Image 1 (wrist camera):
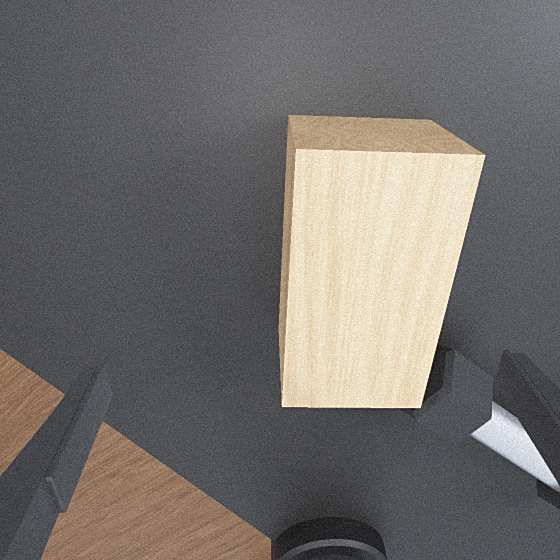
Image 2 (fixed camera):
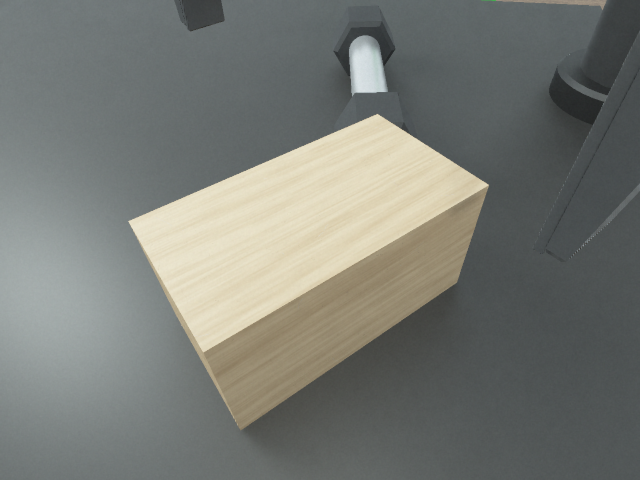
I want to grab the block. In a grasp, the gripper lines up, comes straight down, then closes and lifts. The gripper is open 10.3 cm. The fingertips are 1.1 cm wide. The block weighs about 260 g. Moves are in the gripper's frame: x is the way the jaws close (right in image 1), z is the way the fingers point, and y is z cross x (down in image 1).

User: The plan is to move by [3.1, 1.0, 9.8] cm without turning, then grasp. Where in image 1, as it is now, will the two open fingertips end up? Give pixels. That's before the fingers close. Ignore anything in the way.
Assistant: [243, 247] and [467, 240]

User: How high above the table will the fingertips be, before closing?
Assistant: 2.1 cm

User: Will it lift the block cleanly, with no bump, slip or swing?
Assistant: Yes.

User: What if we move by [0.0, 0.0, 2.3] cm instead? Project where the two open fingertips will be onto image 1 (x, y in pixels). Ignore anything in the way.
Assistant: [131, 327] and [466, 316]

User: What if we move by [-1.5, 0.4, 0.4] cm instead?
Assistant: [62, 384] and [436, 371]
